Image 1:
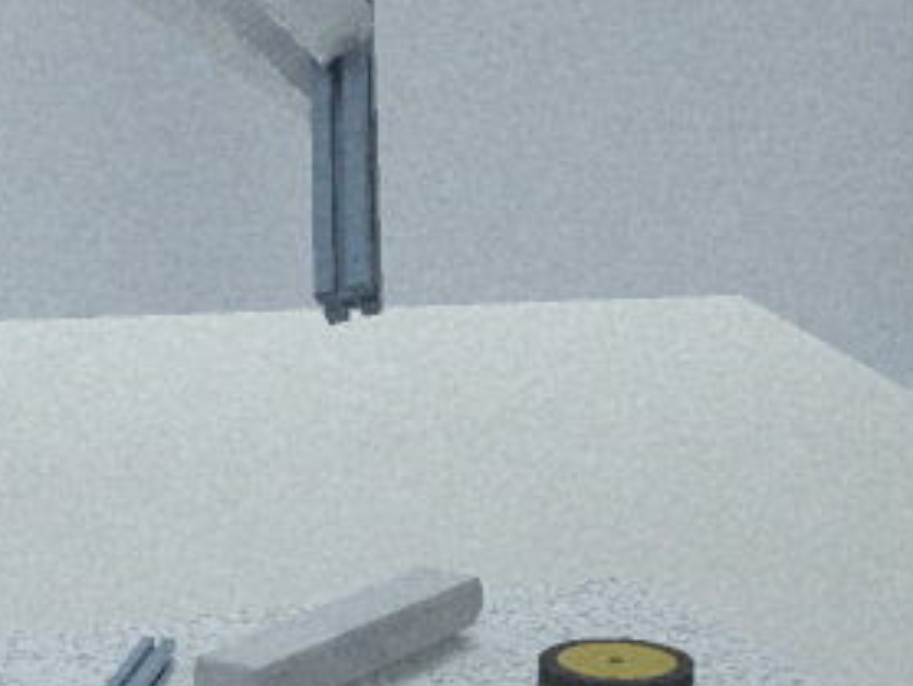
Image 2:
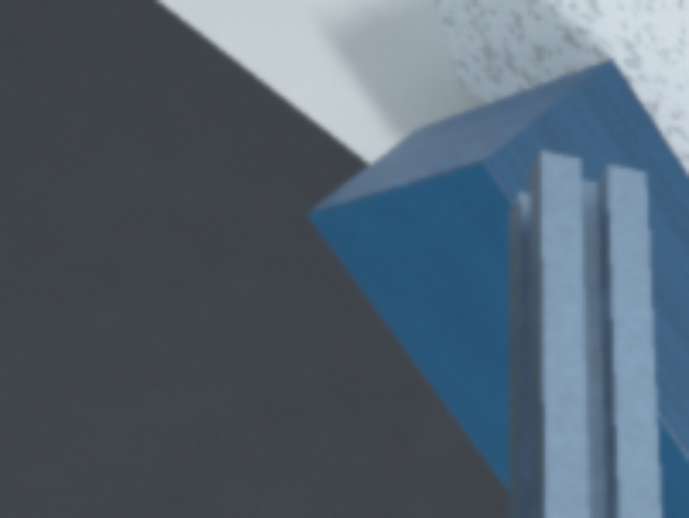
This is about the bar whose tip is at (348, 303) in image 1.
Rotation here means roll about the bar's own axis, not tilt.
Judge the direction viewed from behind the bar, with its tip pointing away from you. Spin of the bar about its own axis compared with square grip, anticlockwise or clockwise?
clockwise
